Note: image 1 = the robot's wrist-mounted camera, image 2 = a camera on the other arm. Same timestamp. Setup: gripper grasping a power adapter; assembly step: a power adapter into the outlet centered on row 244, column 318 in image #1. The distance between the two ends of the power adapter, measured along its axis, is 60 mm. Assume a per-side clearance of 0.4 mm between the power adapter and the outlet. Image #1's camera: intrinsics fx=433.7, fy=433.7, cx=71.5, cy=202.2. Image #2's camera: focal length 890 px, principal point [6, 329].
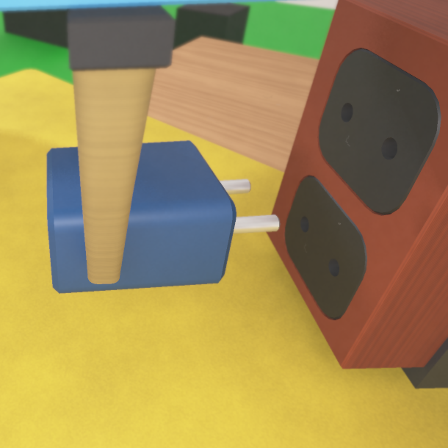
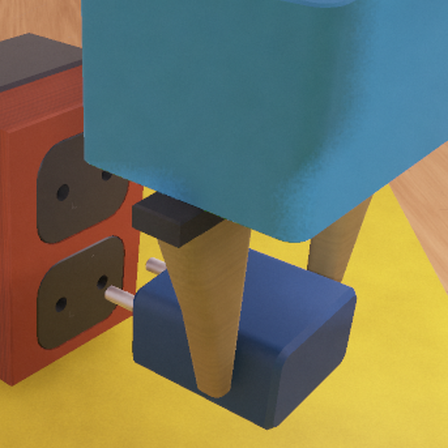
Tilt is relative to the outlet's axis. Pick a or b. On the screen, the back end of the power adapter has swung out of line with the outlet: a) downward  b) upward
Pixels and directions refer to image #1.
a
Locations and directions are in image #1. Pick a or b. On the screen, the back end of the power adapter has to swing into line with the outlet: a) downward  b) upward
b
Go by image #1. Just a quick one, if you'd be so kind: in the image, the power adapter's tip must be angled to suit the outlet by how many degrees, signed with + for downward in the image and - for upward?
+2°
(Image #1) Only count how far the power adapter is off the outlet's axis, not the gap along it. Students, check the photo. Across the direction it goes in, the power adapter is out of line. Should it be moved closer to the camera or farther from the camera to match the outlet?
Farther
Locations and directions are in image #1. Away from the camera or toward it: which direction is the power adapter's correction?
Away from the camera.
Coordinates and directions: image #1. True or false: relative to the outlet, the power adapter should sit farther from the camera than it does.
True
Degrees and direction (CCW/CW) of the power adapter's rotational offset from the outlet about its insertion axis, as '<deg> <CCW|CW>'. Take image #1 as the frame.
4 CCW
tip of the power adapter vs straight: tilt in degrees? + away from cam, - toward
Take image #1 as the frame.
+2°
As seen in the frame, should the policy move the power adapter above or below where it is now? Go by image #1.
Below
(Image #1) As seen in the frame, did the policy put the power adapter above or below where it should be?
Above
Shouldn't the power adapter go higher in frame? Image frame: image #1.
No
